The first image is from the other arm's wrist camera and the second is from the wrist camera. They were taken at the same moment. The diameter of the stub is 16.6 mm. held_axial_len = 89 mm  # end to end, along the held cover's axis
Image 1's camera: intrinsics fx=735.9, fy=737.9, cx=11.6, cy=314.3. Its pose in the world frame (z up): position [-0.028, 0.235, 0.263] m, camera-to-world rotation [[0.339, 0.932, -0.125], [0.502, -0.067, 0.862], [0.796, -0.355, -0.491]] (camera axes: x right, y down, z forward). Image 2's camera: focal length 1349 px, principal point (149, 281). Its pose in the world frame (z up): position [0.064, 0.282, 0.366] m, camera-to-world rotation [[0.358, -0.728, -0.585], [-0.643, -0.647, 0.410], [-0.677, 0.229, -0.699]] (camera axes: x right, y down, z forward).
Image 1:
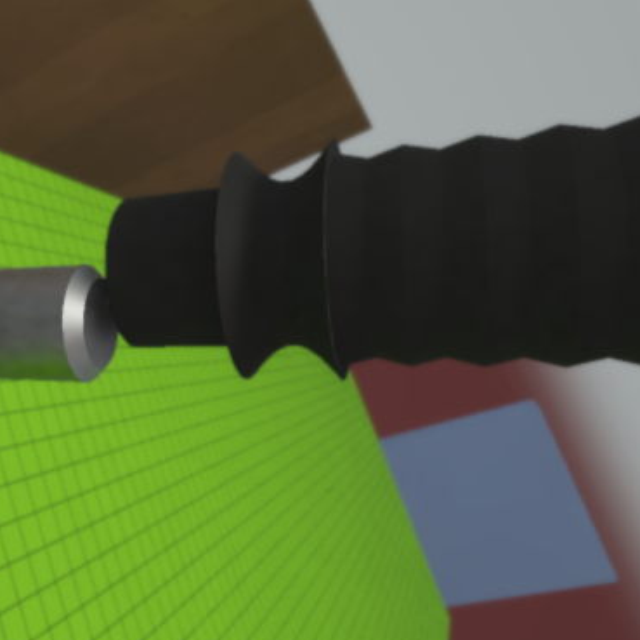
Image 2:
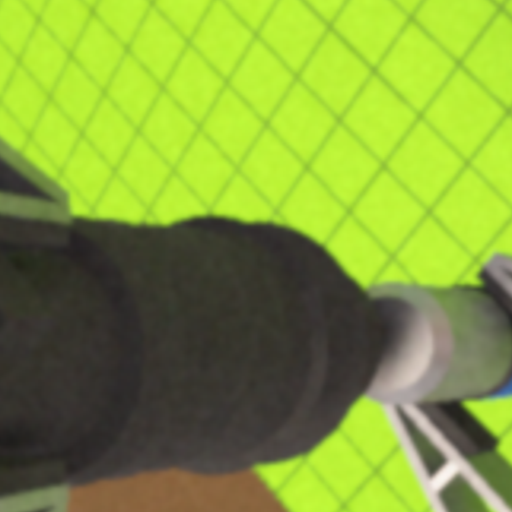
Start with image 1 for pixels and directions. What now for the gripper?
Shift the held cover 7 mm down in the image and 8 mm toward the camera. Then push it straight on.
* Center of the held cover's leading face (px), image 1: (133, 273)
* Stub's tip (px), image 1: (101, 323)
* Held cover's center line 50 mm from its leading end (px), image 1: (552, 247)
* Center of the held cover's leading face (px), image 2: (307, 340)
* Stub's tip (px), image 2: (386, 343)
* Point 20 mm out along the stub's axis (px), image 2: (326, 343)
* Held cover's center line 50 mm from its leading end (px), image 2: (103, 348)
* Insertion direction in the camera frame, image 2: [0.51, 0.04, 0.86]
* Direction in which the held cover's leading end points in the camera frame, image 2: [0.52, 0.02, 0.85]
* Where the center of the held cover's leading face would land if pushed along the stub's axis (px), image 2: (312, 340)
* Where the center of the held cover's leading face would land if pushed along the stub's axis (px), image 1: (121, 273)
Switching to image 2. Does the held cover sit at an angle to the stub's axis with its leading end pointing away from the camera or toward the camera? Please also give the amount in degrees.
Toward, 1°
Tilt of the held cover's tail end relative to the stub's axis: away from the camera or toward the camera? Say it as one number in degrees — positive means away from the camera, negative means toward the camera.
1
